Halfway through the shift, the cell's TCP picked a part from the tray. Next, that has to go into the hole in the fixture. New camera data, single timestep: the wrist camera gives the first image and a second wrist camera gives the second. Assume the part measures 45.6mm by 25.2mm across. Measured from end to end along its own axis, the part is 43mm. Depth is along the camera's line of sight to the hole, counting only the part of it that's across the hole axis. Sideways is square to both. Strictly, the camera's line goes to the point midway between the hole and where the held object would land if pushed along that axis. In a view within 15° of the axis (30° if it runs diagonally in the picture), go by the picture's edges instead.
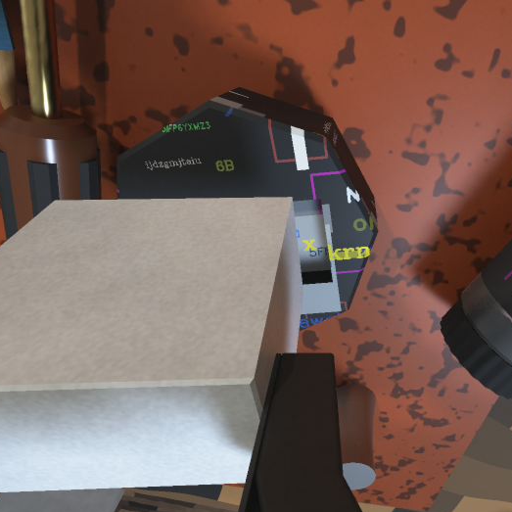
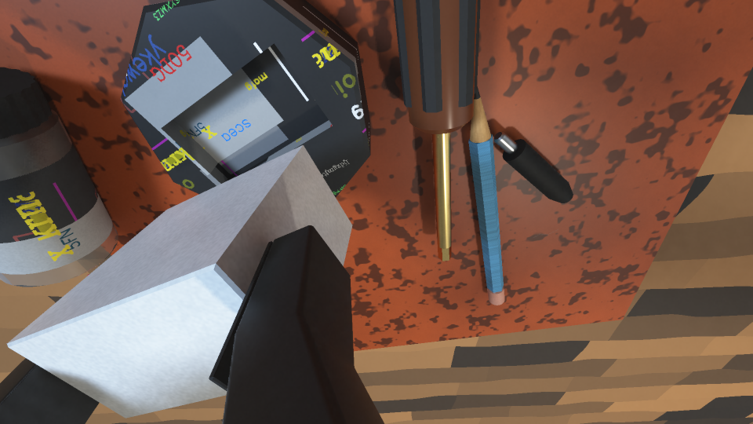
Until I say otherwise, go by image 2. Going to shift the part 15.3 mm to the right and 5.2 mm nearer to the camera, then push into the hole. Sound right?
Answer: No. That move goes the wrong way. Tilt the part's back end 7.5° to the right and 2.5° further from the camera, pivoting on its leading end. Roll it 4.8° anticlockwise, as seen from its back end. Move the part 15.3 mm to the left and 5.2 mm nearer to the camera. Then push it straight in.
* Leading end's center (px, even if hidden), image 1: (192, 249)
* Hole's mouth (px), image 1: (247, 249)
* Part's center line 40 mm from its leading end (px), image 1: (103, 422)
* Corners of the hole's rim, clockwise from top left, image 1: (152, 213), (320, 198), (332, 282), (183, 294)
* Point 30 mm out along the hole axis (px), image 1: (217, 309)
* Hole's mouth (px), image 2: (247, 127)
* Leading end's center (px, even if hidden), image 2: (259, 216)
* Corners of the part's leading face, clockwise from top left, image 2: (170, 209), (303, 146), (350, 223), (226, 269)
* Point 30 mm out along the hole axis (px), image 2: (210, 176)
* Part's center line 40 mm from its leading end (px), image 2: (171, 343)
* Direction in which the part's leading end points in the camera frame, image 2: [0.06, -0.53, 0.85]
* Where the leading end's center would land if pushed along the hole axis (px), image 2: (282, 162)
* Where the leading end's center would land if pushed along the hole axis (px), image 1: (230, 199)
